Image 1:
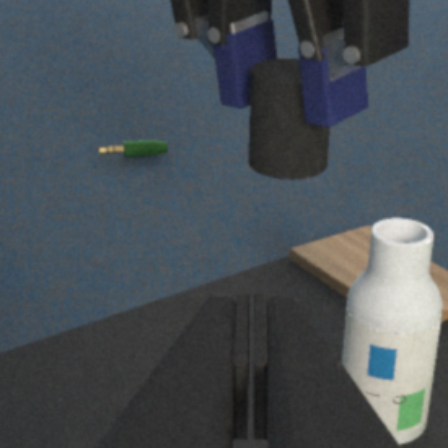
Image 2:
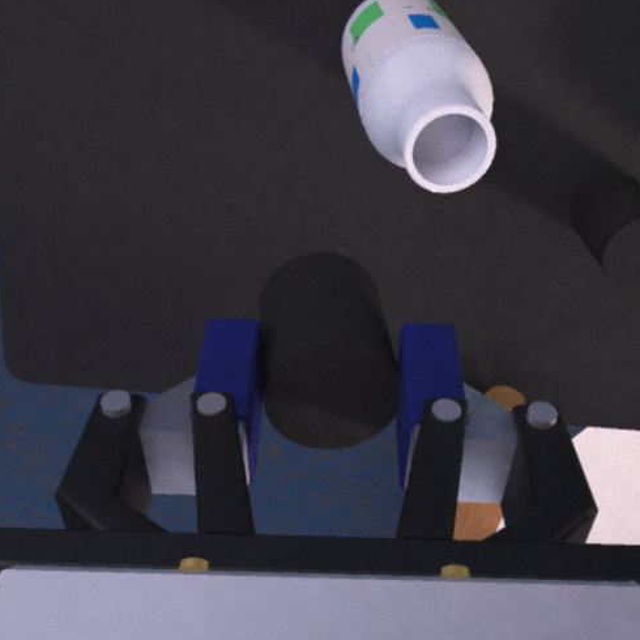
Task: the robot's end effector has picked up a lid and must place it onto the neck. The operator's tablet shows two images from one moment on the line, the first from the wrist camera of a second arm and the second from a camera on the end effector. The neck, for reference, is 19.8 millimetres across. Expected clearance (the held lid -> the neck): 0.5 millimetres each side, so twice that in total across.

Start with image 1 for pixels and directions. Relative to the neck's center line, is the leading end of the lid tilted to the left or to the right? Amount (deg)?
0°
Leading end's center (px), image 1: (287, 164)
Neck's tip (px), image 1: (402, 231)
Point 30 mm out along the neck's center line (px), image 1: (412, 144)
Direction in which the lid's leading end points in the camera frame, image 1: [-0.03, 0.89, 0.46]
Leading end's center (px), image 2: (319, 303)
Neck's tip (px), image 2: (450, 150)
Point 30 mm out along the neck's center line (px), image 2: (484, 216)
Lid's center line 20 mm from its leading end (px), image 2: (328, 363)
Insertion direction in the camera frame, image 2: [-0.09, -0.60, 0.79]
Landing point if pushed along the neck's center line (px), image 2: (312, 252)
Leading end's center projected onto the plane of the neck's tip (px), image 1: (284, 224)
